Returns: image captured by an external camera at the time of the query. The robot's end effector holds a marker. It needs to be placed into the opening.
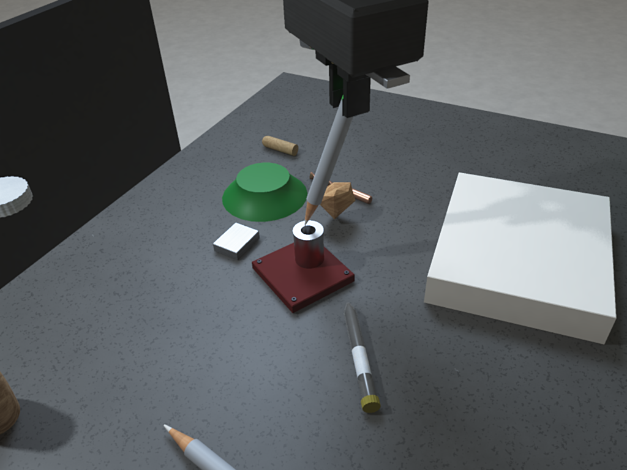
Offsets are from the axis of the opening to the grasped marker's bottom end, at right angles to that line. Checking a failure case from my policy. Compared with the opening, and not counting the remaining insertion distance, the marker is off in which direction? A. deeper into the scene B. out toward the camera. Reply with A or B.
A

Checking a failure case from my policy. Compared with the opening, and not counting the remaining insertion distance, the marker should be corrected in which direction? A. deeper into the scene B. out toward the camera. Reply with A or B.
B

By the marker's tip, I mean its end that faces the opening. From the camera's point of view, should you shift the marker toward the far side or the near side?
The near side

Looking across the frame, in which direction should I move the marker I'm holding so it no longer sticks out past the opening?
To the right.

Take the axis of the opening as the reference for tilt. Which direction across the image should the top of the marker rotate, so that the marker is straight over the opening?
Left
